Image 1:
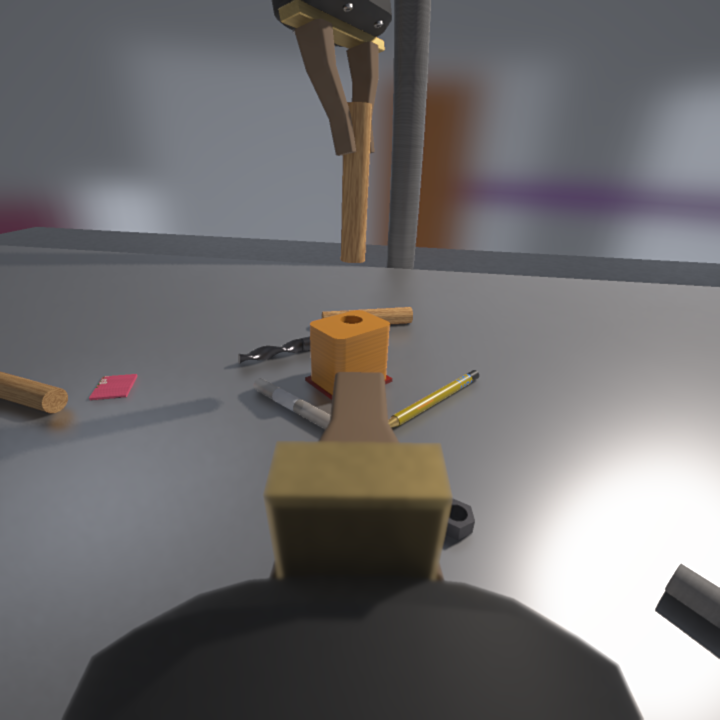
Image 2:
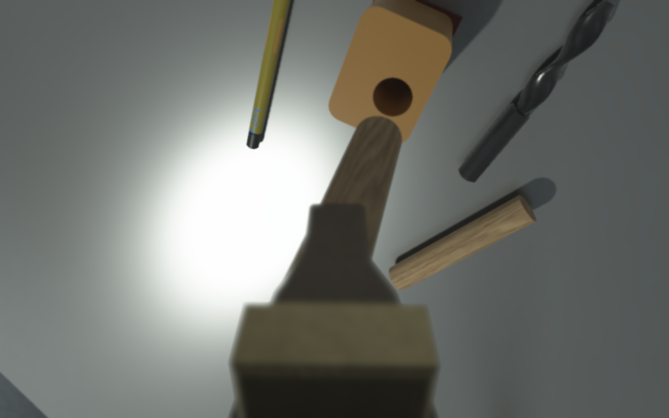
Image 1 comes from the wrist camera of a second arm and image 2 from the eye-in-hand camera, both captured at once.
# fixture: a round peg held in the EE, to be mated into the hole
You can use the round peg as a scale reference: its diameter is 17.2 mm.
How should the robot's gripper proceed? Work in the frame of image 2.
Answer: It's lined up and straight, so guide it straight in.
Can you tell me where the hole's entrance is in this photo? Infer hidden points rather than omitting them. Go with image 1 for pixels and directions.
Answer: (351, 319)
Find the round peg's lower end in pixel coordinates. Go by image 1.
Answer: (352, 260)
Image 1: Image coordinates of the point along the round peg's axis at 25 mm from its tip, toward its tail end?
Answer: (353, 223)
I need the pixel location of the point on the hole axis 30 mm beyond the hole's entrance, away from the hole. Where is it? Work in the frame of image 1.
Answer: (352, 281)
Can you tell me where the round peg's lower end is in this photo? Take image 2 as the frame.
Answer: (377, 138)
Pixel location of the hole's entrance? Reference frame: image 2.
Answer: (392, 97)
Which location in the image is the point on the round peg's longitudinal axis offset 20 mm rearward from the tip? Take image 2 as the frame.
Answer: (368, 164)
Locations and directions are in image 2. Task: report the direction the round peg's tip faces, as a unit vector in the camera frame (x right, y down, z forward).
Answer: [0.22, -0.54, 0.81]
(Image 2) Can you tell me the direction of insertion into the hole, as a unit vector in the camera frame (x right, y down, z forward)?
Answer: [0.22, -0.53, 0.82]
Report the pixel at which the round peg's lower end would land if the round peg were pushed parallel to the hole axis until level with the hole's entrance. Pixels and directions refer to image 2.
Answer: (392, 97)
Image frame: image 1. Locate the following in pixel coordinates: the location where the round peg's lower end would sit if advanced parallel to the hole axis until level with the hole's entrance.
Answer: (351, 319)
